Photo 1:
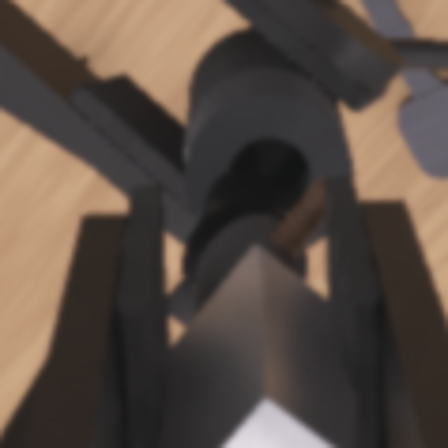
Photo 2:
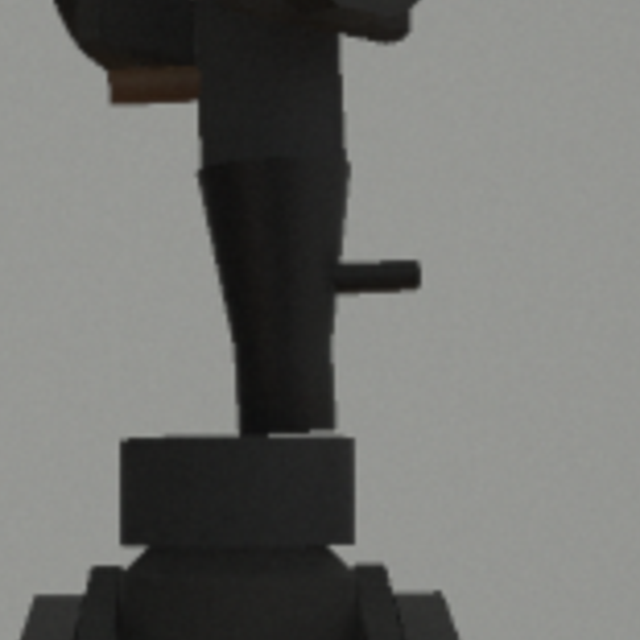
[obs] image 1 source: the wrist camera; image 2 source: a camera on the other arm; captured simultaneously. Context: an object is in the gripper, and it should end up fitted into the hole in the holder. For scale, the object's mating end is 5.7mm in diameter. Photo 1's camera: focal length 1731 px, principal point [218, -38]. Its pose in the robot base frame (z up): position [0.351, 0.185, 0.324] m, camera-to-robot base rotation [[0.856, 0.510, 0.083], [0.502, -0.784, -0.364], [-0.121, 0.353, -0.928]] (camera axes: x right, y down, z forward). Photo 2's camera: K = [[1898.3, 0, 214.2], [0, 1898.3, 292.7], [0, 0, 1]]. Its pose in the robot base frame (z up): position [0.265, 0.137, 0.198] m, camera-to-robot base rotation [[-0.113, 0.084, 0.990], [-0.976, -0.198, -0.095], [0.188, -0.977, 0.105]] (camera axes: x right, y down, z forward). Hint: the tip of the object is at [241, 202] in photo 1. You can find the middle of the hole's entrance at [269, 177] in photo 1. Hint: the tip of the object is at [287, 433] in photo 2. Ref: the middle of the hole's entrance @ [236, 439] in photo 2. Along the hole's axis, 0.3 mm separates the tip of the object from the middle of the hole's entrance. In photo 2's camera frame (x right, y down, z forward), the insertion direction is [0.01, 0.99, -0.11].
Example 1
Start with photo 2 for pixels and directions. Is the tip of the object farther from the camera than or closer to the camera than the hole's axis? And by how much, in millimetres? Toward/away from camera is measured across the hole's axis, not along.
Closer, 0.4 mm
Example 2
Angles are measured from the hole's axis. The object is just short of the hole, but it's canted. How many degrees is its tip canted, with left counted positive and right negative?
-2°
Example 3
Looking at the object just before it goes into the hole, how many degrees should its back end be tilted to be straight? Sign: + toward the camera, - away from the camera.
-2°
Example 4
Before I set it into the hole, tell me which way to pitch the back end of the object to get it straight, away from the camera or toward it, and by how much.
Away from the camera by 2°
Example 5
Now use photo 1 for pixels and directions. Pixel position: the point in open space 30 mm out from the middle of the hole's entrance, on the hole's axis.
[284, 335]
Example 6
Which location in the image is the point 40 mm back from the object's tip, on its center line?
[251, 408]
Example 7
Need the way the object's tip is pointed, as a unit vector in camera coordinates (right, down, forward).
[0.00, -0.16, 0.99]
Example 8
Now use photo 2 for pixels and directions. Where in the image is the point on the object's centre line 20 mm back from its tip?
[269, 92]
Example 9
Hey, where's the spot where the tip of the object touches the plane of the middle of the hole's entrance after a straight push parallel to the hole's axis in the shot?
[287, 438]
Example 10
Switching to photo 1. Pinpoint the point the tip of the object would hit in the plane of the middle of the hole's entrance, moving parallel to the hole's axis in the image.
[241, 201]
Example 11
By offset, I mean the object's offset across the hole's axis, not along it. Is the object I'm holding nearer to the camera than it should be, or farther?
It's farther than it should be.
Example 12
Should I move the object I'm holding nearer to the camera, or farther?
I should move it nearer.
